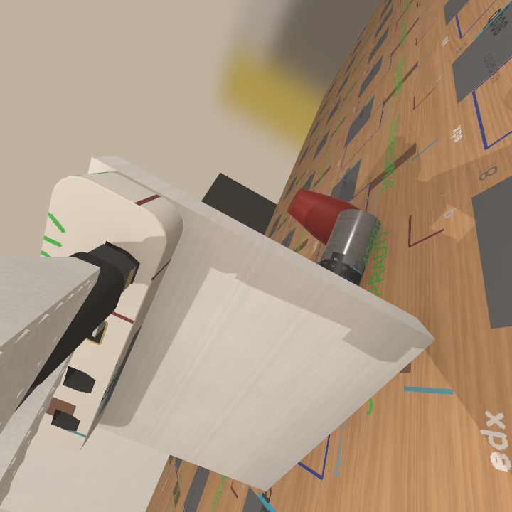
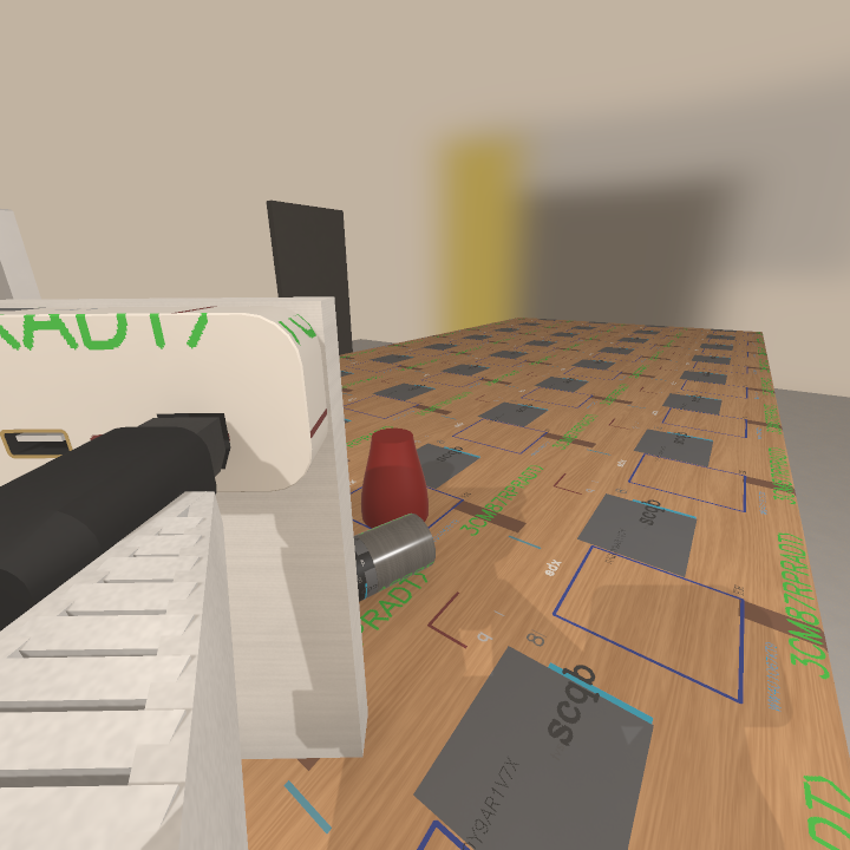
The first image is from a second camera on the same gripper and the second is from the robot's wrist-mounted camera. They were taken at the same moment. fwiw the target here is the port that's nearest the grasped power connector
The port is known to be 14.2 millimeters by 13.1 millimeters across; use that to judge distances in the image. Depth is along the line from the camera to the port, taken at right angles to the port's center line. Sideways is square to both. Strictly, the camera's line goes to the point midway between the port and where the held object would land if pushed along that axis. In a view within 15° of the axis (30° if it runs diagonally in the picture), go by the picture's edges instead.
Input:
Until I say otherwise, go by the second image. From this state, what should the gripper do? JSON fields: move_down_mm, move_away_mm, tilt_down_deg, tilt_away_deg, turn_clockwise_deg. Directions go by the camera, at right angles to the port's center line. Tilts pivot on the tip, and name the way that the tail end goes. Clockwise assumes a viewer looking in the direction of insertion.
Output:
{"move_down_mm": 0.0, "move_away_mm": 0.0, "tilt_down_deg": 0, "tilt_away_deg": 0, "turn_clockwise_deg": 0}
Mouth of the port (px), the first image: [118, 265]
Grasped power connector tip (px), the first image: [116, 267]
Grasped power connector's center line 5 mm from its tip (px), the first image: [107, 274]
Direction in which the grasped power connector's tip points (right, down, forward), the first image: [0.07, -0.39, 0.92]
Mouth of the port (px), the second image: [196, 442]
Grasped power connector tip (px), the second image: [193, 444]
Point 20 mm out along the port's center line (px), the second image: [136, 488]
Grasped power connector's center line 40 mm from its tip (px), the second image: [19, 576]
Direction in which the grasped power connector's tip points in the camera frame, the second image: [-0.01, -0.35, 0.94]
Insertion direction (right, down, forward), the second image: [-0.01, -0.35, 0.94]
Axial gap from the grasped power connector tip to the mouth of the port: 1.5 mm
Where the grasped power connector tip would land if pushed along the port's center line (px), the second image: [196, 442]
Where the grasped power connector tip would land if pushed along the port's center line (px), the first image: [118, 265]
